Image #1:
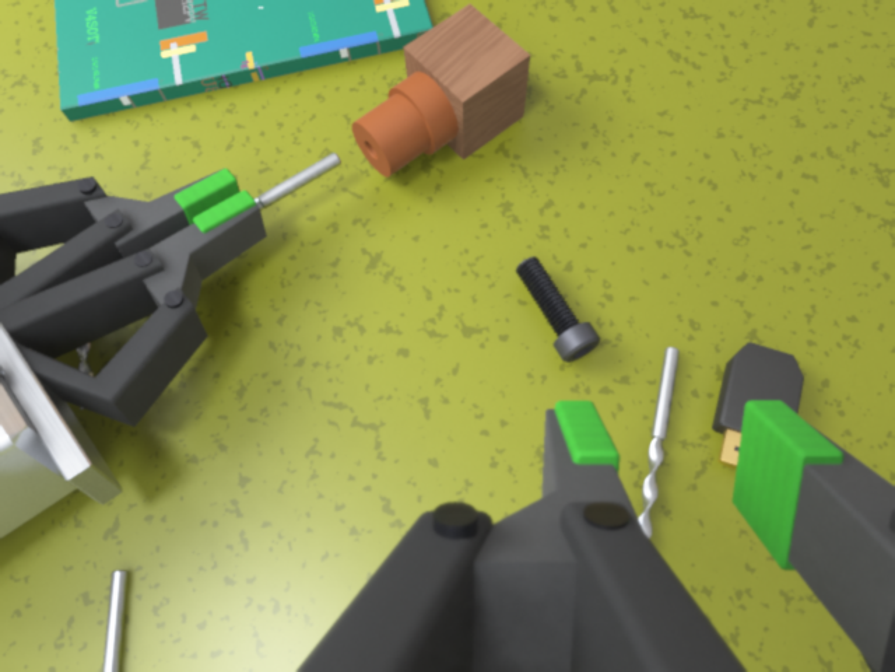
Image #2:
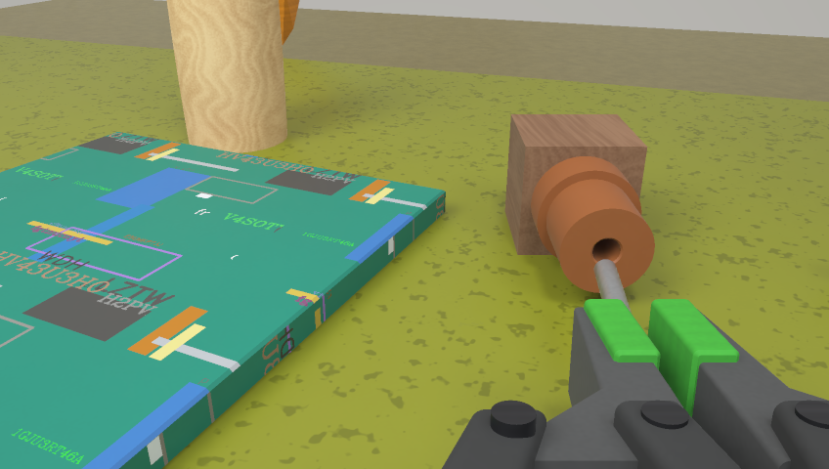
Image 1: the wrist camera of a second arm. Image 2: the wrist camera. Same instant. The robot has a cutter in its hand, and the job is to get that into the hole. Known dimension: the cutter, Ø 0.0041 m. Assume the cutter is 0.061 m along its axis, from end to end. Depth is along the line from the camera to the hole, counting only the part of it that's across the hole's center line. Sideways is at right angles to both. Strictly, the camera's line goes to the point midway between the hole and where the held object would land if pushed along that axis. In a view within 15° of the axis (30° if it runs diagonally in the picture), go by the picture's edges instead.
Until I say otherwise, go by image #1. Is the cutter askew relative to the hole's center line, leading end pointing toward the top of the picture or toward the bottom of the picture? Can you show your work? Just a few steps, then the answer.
Leading end at (338, 158)
20 mm back along its center line: (281, 190)
If it were straight, that would be at (284, 194)
The difference has a component of 5.1 px toward the top of the picture
At about 3.48 px/mm, that's 5.1 / 3.48 = 1.5 mm
Its back end leans asin(1.5 / 20) = 4° that way, so its leading end points toward the bottom of the picture
Answer: down
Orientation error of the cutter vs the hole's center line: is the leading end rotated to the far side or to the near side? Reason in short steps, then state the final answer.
If it were straight, the cutter would be seen about 76° from end-on
It's seen about 79° from end-on
Its back end leans 79 - 76 = 3° to the far side, so its leading end points to the near side
Answer: near side
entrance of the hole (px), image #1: (370, 150)
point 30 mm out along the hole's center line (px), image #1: (292, 204)
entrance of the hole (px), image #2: (607, 252)
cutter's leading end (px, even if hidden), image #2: (604, 267)
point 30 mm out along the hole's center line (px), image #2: (651, 334)
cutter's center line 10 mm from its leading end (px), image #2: (612, 294)
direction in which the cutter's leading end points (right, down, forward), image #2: [0.10, -0.44, 0.89]
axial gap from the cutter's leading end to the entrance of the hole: 10.0 mm
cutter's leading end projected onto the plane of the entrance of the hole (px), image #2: (592, 244)
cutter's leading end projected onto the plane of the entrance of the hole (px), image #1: (364, 140)
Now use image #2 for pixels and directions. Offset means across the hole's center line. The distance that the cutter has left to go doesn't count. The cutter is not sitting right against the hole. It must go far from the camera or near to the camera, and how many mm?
Far from the camera, by 3.0 mm.
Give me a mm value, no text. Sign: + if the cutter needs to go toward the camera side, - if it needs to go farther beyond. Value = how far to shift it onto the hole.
-3.0
